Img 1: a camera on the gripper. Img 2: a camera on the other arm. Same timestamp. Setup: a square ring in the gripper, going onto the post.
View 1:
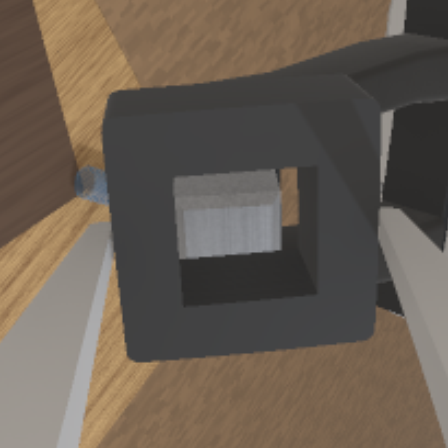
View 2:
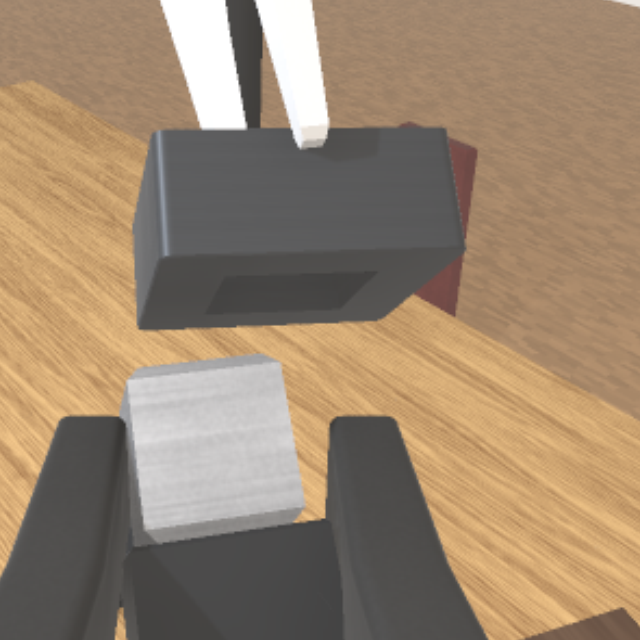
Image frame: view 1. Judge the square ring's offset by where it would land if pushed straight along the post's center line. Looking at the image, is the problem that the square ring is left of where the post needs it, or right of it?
It's right of it.

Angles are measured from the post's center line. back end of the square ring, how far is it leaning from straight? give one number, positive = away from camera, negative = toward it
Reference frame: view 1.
-4°

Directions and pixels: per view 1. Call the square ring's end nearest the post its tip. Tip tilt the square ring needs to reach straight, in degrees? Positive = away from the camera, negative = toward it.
-4°

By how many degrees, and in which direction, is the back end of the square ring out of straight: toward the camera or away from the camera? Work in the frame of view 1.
4°, toward the camera

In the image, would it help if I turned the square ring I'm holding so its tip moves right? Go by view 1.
Yes

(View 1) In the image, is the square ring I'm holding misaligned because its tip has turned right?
No

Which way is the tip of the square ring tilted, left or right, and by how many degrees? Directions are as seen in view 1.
Left, 3 degrees

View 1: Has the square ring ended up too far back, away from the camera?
No

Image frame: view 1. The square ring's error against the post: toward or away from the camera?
Toward

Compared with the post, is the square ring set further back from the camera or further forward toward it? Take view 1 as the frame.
Further forward
